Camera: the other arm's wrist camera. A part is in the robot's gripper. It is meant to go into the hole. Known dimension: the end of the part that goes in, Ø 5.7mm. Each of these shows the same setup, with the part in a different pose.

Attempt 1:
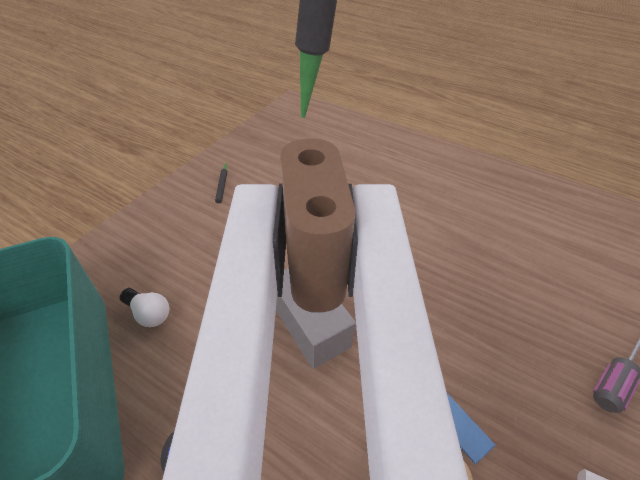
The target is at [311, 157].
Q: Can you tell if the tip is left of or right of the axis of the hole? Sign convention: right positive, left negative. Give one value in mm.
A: -2.2
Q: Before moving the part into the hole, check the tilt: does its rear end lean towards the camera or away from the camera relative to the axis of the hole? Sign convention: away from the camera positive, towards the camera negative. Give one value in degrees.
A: 6
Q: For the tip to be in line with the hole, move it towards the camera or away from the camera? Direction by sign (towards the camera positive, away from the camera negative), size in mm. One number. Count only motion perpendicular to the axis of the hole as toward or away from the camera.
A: 2.3
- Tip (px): [302, 117]
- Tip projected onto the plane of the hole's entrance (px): [303, 152]
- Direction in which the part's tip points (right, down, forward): [-0.14, 0.75, 0.65]
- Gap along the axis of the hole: 11.0 mm

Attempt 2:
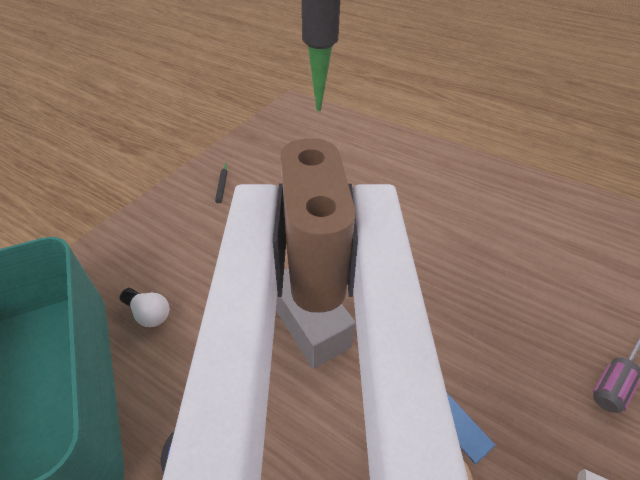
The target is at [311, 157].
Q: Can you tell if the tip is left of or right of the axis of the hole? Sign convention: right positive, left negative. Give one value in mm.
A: 1.8
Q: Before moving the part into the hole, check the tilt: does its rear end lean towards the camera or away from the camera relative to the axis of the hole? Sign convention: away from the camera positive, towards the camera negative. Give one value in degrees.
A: 0
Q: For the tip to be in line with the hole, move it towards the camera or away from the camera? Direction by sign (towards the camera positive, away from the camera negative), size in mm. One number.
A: 0.8
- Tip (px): [318, 110]
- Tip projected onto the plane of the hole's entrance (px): [317, 155]
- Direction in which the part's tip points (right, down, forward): [-0.01, 0.68, 0.73]
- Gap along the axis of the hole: 13.9 mm

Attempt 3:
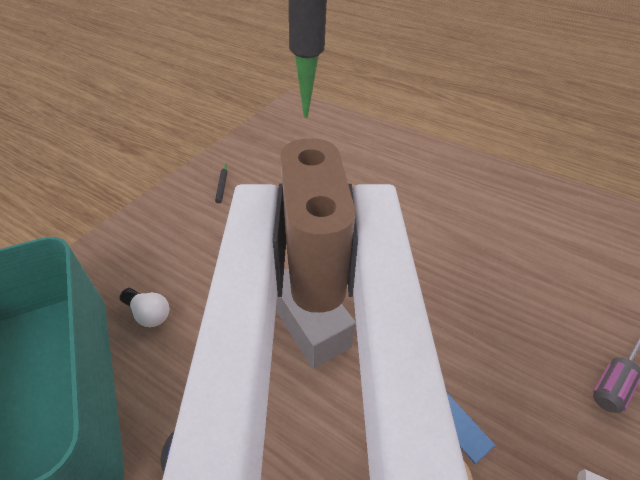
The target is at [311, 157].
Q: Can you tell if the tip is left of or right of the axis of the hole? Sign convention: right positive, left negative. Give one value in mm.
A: -1.5
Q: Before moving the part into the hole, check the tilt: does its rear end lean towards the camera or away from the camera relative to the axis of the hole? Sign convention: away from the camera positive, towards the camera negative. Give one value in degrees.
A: 0
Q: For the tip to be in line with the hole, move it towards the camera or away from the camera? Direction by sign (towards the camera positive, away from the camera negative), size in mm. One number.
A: 2.0
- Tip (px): [305, 116]
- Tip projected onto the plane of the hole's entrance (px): [305, 152]
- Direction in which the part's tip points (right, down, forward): [-0.03, 0.68, 0.73]
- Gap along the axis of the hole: 11.3 mm

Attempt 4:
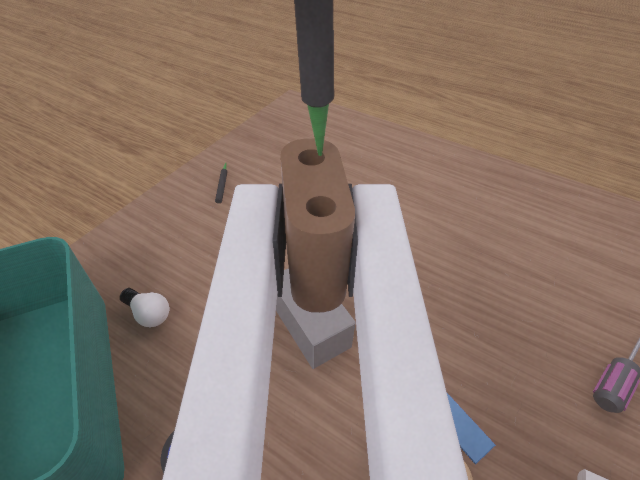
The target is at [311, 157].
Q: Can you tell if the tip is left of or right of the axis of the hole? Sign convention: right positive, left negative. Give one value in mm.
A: 2.4
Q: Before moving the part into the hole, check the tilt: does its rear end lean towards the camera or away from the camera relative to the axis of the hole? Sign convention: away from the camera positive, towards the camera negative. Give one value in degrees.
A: -2
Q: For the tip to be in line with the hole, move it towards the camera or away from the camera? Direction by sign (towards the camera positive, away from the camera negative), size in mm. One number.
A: 1.1
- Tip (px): [320, 154]
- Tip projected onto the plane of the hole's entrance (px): [320, 155]
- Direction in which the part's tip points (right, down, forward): [0.04, 0.65, 0.76]
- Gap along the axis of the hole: 0.2 mm

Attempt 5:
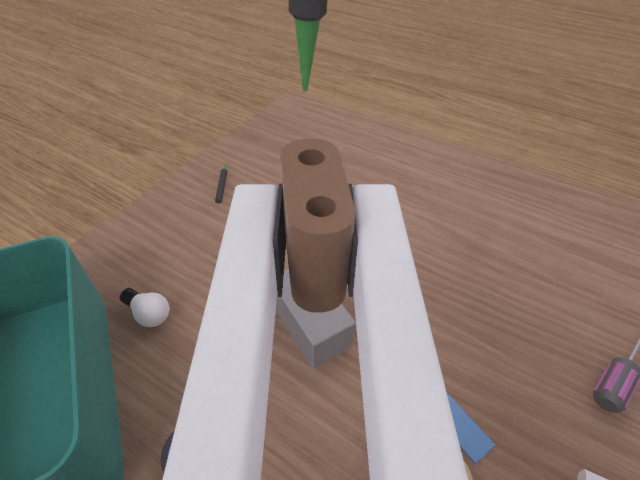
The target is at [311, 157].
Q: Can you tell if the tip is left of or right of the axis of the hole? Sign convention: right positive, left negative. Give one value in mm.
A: -1.6
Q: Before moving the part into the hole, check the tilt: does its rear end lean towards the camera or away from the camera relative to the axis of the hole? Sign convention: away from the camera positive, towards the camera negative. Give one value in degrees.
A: 2
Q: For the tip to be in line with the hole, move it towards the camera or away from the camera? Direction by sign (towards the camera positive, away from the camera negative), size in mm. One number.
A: 0.2
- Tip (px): [304, 90]
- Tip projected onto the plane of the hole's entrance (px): [305, 156]
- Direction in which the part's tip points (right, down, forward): [-0.05, 0.70, 0.71]
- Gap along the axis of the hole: 19.5 mm

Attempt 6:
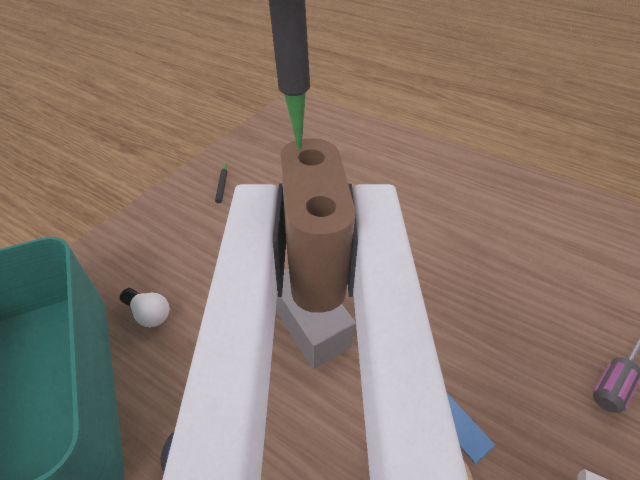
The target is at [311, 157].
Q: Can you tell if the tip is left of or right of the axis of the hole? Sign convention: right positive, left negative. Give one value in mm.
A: -3.2
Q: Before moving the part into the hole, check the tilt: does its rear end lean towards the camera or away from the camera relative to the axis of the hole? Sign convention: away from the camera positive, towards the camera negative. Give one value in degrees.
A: 5
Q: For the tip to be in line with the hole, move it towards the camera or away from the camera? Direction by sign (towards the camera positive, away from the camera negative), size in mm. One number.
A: 3.7
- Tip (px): [299, 148]
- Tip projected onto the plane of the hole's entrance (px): [299, 149]
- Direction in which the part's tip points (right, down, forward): [0.05, 0.74, 0.67]
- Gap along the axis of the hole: 0.2 mm

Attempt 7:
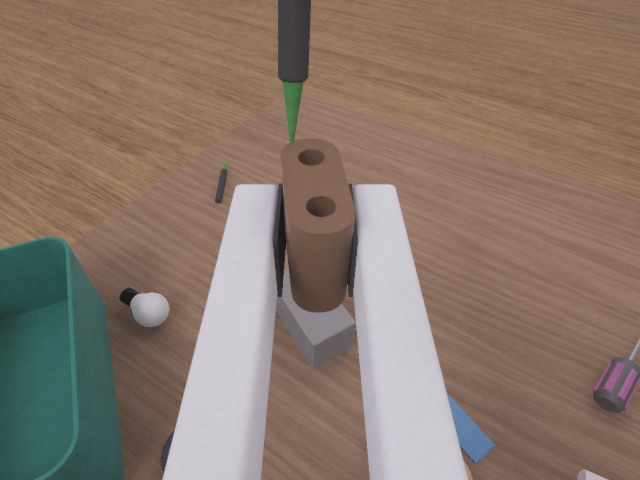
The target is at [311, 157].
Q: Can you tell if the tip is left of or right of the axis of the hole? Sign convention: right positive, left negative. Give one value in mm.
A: -5.4
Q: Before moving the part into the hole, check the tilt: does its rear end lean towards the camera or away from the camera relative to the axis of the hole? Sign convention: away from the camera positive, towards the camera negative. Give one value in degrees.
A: 17
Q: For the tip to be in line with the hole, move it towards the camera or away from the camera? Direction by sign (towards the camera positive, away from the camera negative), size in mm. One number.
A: 6.8
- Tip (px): [291, 142]
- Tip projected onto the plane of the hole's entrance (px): [291, 143]
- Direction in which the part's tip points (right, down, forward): [-0.05, 0.87, 0.50]
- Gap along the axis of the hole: 0.3 mm

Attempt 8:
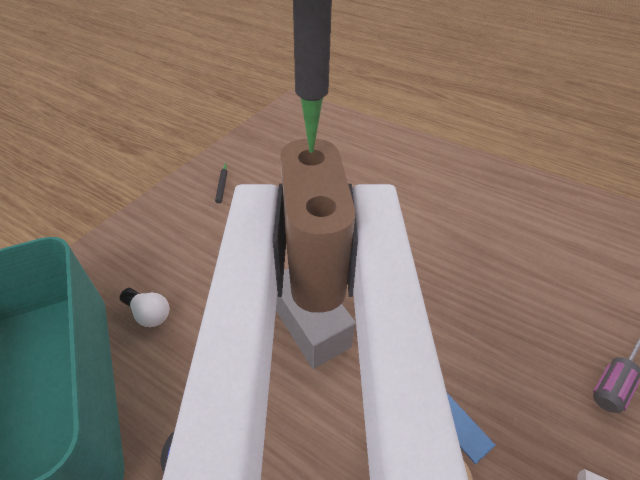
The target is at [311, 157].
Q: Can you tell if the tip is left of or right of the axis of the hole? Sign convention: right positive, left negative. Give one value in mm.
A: 0.0
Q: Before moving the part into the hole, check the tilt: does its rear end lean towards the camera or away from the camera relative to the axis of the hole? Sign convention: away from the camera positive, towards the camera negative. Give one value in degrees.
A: 0
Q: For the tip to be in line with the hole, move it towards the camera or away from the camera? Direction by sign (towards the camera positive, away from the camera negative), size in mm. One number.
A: 0.0
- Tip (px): [311, 151]
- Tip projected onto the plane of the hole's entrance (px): [311, 157]
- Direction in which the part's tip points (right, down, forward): [-0.01, 0.68, 0.73]
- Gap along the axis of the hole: 1.9 mm
